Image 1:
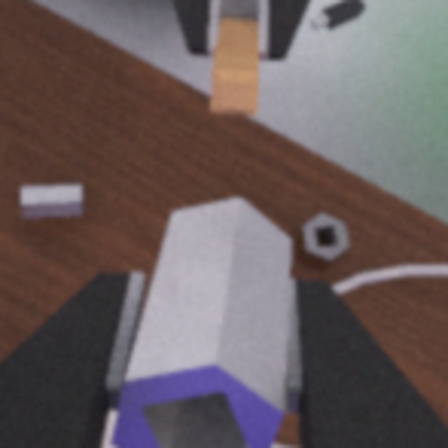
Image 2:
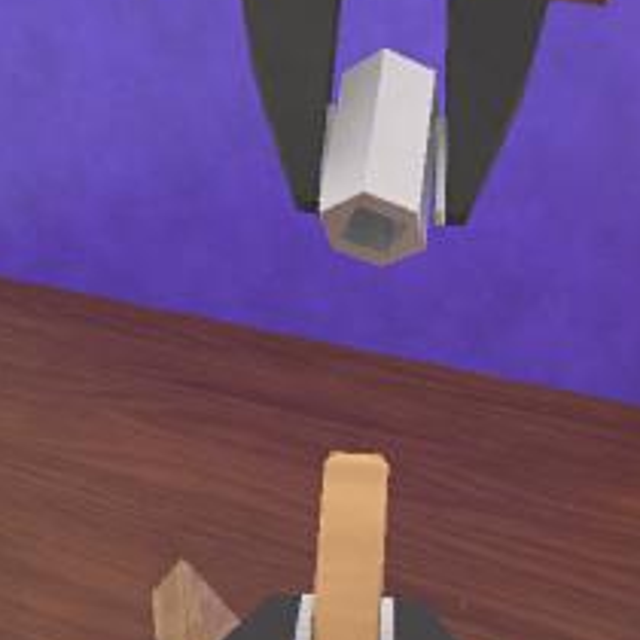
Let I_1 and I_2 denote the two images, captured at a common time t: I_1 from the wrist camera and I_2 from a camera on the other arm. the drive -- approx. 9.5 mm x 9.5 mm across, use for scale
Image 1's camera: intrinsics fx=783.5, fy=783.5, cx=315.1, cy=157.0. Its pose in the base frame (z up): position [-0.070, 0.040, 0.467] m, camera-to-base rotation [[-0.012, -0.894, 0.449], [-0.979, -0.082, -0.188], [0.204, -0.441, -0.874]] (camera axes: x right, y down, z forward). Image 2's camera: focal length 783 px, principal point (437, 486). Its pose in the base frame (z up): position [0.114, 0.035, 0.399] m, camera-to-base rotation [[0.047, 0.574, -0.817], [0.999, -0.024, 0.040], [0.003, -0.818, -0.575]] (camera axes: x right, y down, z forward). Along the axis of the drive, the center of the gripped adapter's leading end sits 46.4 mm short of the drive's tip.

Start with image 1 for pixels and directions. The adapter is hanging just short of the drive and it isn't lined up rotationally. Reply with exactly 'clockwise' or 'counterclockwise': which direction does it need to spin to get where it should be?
clockwise
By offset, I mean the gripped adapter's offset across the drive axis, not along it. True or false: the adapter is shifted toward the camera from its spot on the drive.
False
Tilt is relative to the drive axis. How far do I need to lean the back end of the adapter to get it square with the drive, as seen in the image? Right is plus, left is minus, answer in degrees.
3°
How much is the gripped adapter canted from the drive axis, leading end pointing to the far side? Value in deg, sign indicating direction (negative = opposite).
-5
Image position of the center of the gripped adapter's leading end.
(224, 252)
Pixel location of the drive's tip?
(234, 95)
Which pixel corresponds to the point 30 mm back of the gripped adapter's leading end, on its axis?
(199, 404)
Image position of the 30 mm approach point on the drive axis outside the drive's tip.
(230, 159)
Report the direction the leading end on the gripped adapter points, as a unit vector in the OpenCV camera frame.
[0.00, -0.49, 0.87]
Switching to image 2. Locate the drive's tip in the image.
(357, 459)
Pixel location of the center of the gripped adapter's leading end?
(373, 231)
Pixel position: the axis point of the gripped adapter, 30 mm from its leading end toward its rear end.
(390, 108)
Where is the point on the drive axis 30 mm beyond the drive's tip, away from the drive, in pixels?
(368, 289)
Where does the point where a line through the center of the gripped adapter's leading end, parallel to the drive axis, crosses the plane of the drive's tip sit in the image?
(357, 474)
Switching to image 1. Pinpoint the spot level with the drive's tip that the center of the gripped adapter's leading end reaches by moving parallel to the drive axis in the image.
(232, 131)
